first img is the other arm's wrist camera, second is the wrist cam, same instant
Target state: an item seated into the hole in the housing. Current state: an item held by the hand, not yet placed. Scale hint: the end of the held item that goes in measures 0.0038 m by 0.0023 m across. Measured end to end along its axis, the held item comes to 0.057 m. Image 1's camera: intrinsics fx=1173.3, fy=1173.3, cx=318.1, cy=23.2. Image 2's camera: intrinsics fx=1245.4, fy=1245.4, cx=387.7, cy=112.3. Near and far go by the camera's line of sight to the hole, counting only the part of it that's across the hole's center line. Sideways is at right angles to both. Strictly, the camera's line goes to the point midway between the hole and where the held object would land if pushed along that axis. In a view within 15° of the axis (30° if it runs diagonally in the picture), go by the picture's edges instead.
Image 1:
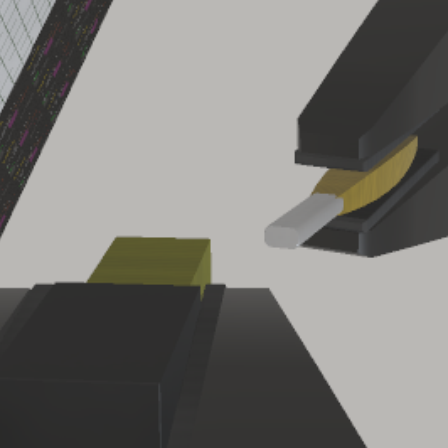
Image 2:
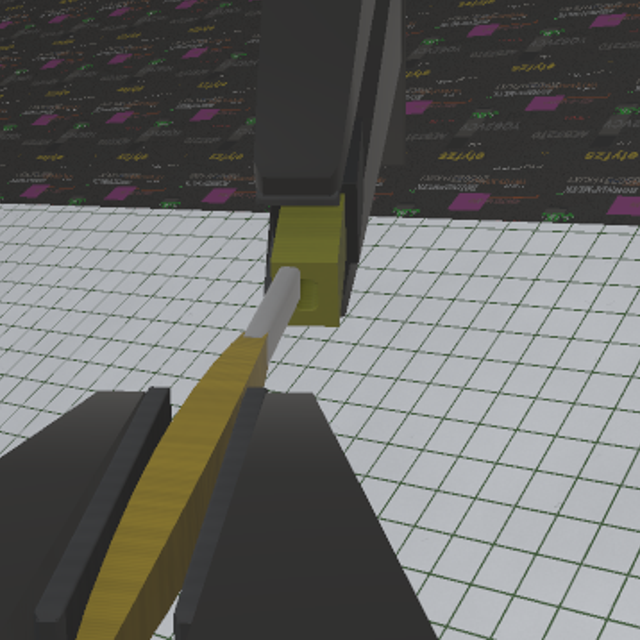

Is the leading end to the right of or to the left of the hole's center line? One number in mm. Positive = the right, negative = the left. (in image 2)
-1.8
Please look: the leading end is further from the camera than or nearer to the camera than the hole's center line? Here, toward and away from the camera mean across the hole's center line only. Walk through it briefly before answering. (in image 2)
Image 2: leading end at [289, 283], hole at [305, 295]
Image 1: leading end at [281, 237], hole at [164, 275]
Let g be the gap along the axis, d the offset away from image 2's camera, and s the offset to the right in image 2
s ≈ -1.8 mm
In image 2 it looks -0.9 mm out along the axis: 0.61 g + 0.79 d + 0.01 s = -0.9
In image 1 it looks 8.5 mm out along the axis: 0.43 g - 0.52 d + 0.74 s = 8.5
Solving: g = 11.1 mm, d = -9.7 mm
Answer: nearer
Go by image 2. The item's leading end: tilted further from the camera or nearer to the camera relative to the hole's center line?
further
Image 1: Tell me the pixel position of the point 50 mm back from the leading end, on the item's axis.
[397, 149]
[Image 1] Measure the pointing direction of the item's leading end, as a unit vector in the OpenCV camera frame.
[-0.30, 0.08, -0.95]
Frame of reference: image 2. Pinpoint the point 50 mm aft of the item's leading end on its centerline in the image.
[125, 605]
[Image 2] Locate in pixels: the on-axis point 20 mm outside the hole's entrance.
[288, 420]
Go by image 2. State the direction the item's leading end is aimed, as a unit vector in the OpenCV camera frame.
[0.13, -0.26, 0.96]
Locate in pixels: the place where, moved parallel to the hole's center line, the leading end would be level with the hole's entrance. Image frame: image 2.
[299, 221]
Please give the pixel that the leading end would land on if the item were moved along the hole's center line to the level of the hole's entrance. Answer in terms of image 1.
[269, 280]
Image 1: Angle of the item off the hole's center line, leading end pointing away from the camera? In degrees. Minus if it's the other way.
-1
